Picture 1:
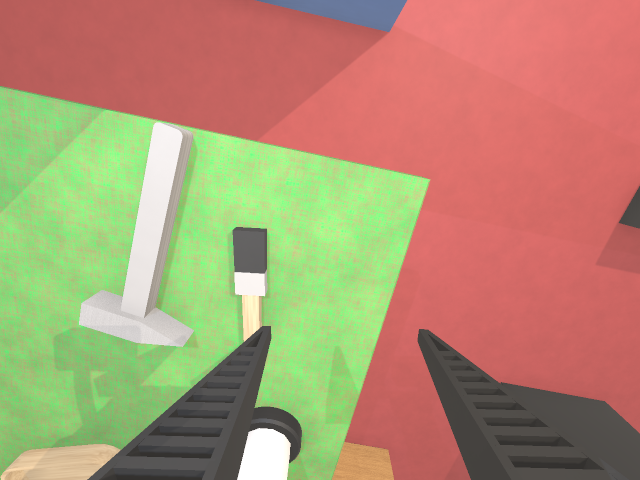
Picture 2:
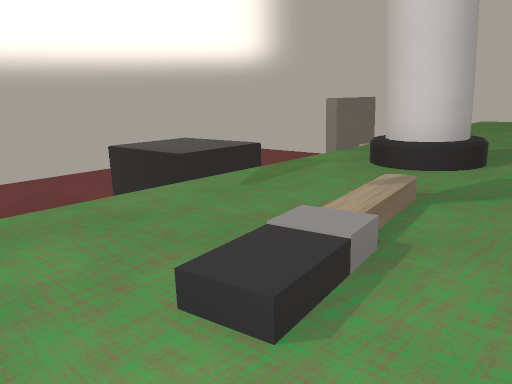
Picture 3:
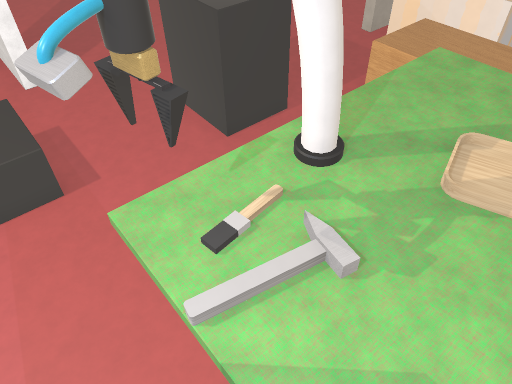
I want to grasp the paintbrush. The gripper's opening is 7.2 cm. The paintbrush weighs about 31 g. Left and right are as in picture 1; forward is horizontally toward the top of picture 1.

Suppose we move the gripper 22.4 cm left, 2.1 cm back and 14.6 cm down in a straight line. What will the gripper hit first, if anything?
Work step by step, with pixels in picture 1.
Path of the gripper's tip: (344, 333) to (115, 257)
Height above the table: 15.9 cm to 1.3 cm
After 25.5 cm, a finger hits the hammer at (157, 256).
Answer: The hammer
